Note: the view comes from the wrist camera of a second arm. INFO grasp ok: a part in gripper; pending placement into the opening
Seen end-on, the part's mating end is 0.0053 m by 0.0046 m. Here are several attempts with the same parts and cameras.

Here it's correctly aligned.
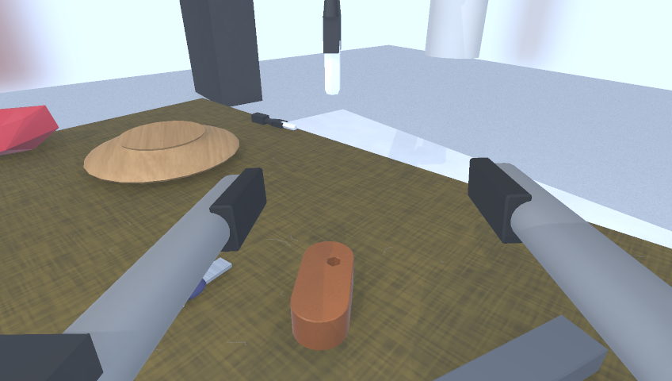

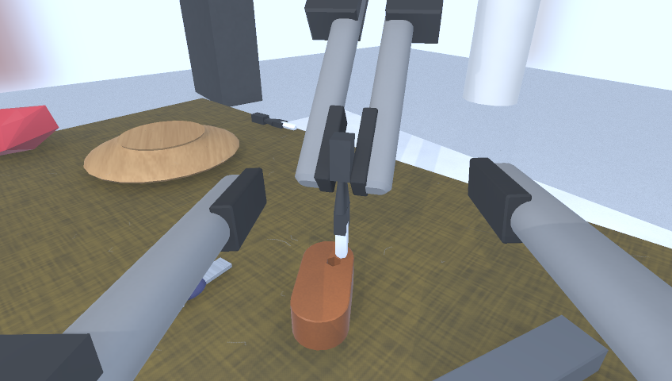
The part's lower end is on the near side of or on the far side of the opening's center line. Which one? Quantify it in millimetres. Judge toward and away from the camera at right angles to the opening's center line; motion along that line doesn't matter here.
Far side, 0.4 mm
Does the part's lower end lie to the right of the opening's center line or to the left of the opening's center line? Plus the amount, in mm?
Right, 3.2 mm
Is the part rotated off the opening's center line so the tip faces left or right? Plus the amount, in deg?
0°
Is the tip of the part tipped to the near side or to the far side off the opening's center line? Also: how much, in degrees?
0°
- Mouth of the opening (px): (333, 261)
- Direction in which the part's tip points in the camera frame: [0.00, 0.88, 0.48]

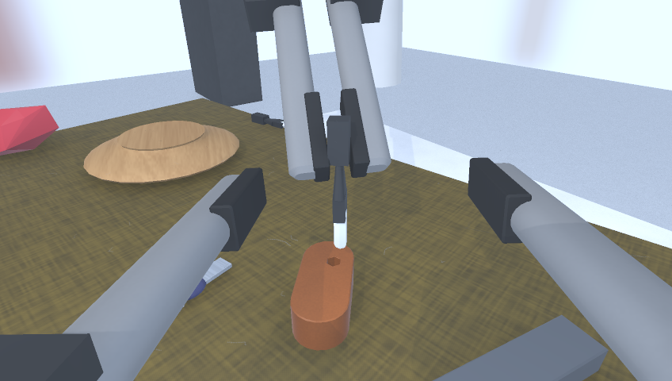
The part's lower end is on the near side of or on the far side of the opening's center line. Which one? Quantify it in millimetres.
Near side, 1.5 mm
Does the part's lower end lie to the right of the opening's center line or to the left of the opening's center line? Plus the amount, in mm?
Right, 2.7 mm
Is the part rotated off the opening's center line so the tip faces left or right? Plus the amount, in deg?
Right, 1°
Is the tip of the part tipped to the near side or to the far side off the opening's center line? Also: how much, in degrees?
Near side, 3°
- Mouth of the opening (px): (333, 261)
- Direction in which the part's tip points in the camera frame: [0.02, 0.90, 0.44]

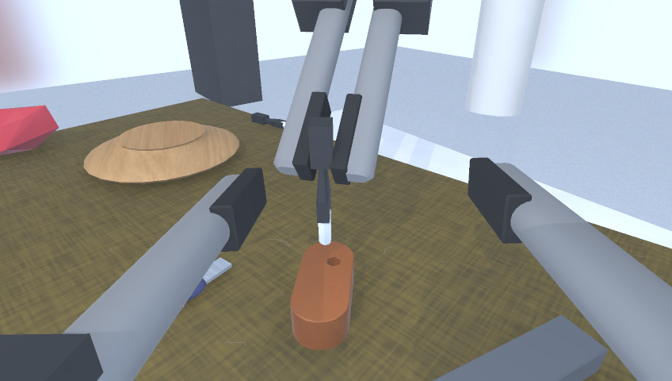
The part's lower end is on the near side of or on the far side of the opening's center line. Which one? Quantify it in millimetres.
Far side, 0.1 mm
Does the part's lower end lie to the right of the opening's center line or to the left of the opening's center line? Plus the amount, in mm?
Left, 3.3 mm
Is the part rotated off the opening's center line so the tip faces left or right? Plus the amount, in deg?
Right, 1°
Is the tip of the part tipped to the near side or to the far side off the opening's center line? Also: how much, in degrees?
Far side, 5°
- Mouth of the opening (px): (333, 261)
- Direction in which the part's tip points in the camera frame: [0.01, 0.84, 0.55]

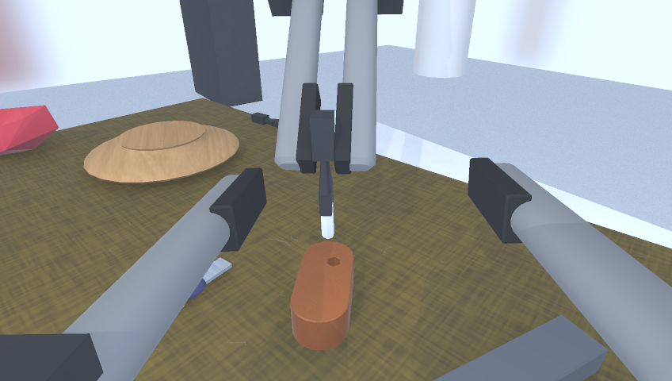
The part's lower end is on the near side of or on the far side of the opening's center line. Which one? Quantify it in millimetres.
Far side, 2.2 mm
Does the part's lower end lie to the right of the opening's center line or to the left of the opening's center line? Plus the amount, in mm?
Left, 2.1 mm
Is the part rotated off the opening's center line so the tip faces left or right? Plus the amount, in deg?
Right, 2°
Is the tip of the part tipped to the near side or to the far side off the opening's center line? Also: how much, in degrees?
Far side, 3°
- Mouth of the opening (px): (333, 261)
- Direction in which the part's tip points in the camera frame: [0.03, 0.85, 0.53]

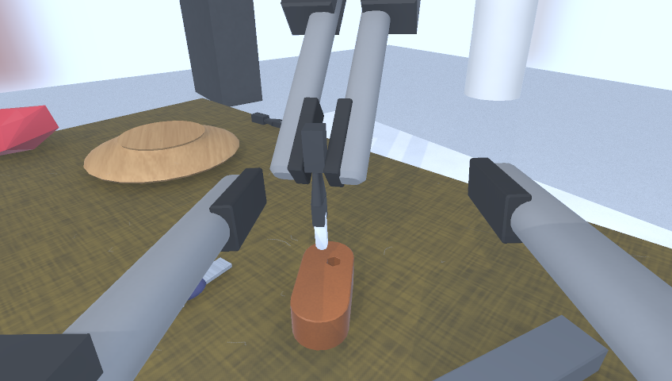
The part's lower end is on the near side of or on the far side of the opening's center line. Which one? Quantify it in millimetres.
Far side, 2.1 mm
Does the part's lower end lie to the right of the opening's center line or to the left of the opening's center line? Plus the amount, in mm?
Left, 4.6 mm
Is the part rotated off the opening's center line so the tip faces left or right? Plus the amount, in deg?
Right, 2°
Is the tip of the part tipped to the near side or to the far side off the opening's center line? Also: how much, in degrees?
0°
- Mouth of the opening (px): (333, 261)
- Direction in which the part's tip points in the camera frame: [0.04, 0.87, 0.48]

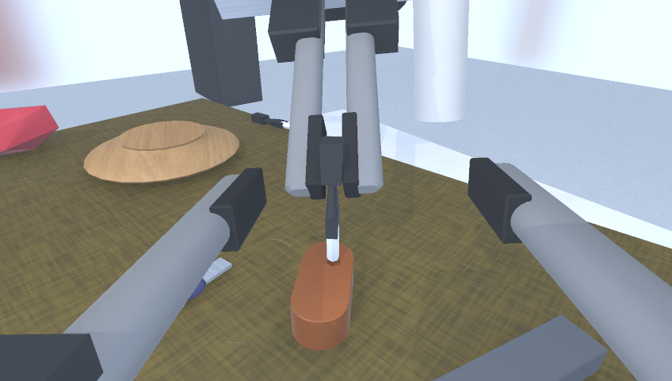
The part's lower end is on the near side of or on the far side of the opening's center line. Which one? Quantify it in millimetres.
0.0 mm
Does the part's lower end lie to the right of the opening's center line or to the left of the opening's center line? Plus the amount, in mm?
Left, 0.3 mm
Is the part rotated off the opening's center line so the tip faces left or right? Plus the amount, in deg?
0°
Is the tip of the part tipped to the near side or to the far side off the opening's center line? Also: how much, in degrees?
0°
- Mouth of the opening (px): (333, 261)
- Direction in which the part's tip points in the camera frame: [0.01, 0.88, 0.48]

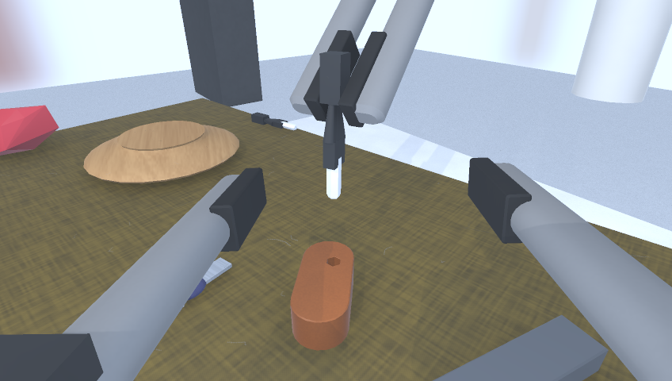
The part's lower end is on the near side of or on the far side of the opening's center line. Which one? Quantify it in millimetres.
Far side, 1.4 mm
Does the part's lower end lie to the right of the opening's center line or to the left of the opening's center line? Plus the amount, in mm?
Right, 0.1 mm
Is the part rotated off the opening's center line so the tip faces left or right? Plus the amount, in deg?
Left, 1°
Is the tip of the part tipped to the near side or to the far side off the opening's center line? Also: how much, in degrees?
Near side, 2°
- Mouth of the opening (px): (333, 261)
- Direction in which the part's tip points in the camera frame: [-0.01, 0.90, 0.44]
